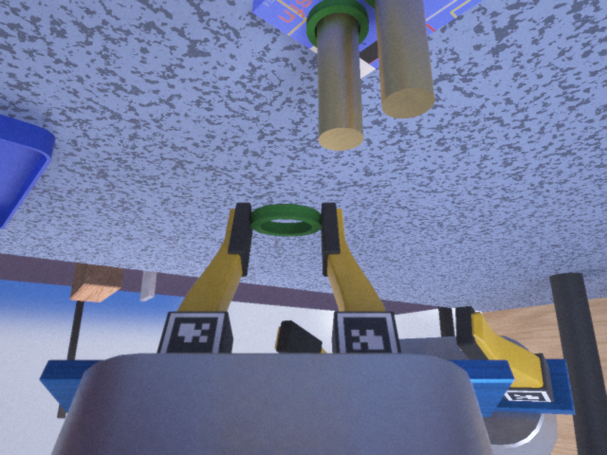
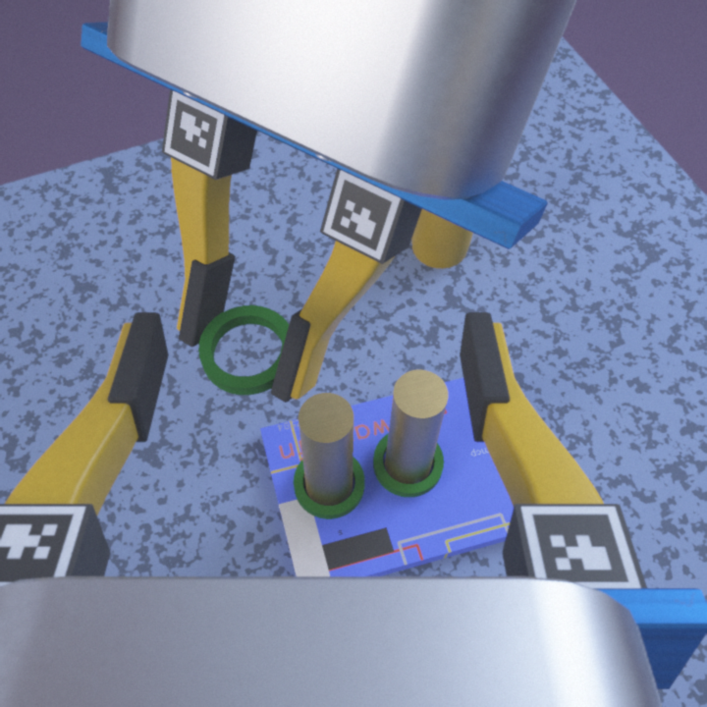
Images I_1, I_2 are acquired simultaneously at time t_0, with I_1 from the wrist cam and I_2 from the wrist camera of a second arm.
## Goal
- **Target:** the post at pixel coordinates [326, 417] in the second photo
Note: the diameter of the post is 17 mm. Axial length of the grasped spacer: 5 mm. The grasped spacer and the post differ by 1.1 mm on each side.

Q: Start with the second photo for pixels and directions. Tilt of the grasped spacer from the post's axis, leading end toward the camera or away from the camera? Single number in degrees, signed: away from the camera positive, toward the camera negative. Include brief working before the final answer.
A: Leading end at (248, 353)
10 mm back along its center line: (243, 334)
If it were straight, that would be at (244, 334)
The difference has a component of 0.6 px toward the camera
At about 3.15 px/mm, that's 0.6 / 3.15 = 0.2 mm
Its rear end leans asin(0.2 / 10) = 1° that way, so its leading end points away from the camera
Answer: 1
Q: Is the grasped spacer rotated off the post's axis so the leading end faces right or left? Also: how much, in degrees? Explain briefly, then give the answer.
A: Leading end at (248, 353)
10 mm back along its center line: (243, 334)
If it were straight, that would be at (244, 334)
The difference has a component of 1.1 px left
At about 3.8 px/mm, that's 1.1 / 3.8 = 0.3 mm
Its rear end leans asin(0.3 / 10) = 2° that way, so its leading end points right
Answer: Right, 2 degrees
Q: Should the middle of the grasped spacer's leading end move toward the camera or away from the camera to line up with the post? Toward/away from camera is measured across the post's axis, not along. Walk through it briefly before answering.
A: The second photo: leading end at (248, 353), post at (326, 417)
The first photo: leading end at (286, 215), post at (341, 139)
Let g be the gap along the axis, d the offset away from the second photo's camera, and s the offset to the right in the second photo
s ≈ -19.8 mm
In the second photo it looks 18.5 mm out along the axis: 0.45 g + 0.89 d + 0.09 s = 18.5
In the first photo it looks 26.6 mm out along the axis: 0.87 g - 0.4 d - 0.29 s = 26.6
Solving: g = 28.0 mm, d = 8.7 mm
Answer: Toward
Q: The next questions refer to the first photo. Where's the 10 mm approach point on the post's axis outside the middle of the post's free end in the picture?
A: (341, 163)
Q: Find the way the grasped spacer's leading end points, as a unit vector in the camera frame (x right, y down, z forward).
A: [0.01, -0.96, 0.29]
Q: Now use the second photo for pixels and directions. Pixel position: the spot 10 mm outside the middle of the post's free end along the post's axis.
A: (325, 401)
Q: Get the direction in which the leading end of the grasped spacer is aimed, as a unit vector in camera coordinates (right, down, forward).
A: [0.03, 0.50, 0.87]
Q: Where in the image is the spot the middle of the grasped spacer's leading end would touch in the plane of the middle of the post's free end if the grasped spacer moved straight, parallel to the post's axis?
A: (258, 400)
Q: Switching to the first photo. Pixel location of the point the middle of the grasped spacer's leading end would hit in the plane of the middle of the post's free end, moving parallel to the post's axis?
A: (287, 148)
